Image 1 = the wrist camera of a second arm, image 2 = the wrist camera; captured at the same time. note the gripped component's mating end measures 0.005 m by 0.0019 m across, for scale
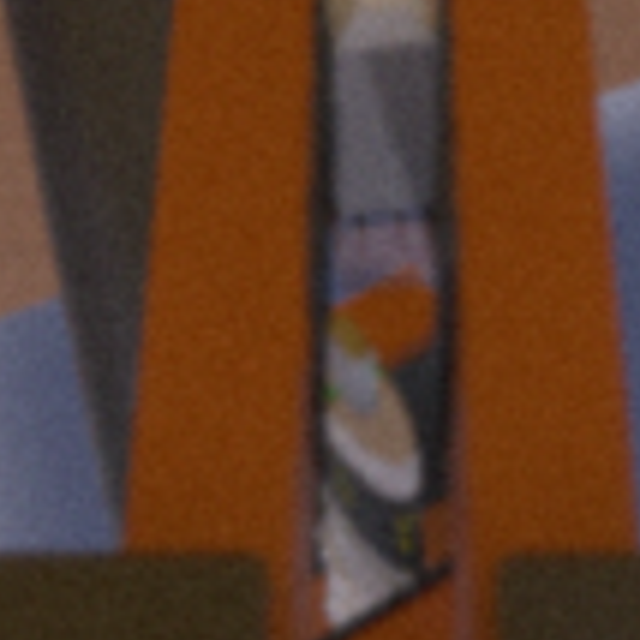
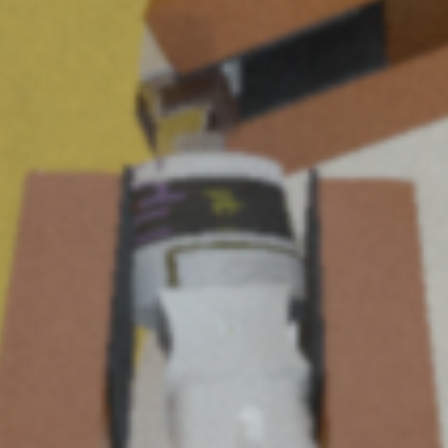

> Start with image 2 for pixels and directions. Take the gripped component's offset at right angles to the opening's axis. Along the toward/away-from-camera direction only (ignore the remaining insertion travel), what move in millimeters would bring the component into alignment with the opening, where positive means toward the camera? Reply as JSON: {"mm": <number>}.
{"mm": -3.2}
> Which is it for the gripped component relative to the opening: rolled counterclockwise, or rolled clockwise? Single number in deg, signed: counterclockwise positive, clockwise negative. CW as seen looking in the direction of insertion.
-20
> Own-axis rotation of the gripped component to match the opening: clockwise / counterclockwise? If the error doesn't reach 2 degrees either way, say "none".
counterclockwise
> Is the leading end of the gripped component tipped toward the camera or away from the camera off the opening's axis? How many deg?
toward, 1 degree
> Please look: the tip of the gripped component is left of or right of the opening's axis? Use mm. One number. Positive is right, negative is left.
+1.1
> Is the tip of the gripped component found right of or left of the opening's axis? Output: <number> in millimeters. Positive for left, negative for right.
-1.1
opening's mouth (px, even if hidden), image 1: x=379, y=234
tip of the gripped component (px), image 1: x=348, y=337
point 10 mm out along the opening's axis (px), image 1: x=380, y=327
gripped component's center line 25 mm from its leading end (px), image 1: x=378, y=565
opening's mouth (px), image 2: x=186, y=125
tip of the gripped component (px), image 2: x=197, y=141
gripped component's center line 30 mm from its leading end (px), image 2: x=230, y=356
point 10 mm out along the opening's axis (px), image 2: x=183, y=181
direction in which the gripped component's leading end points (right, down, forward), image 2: [-0.10, -0.52, 0.85]
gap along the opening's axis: 7.7 mm
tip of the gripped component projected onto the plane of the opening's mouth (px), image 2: x=199, y=99
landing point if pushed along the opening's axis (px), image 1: x=346, y=265
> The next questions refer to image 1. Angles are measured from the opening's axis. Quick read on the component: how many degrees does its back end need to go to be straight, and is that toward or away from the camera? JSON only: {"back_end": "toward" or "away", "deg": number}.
{"back_end": "away", "deg": 5}
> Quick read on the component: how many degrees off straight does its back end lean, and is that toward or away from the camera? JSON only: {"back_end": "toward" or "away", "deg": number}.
{"back_end": "toward", "deg": 5}
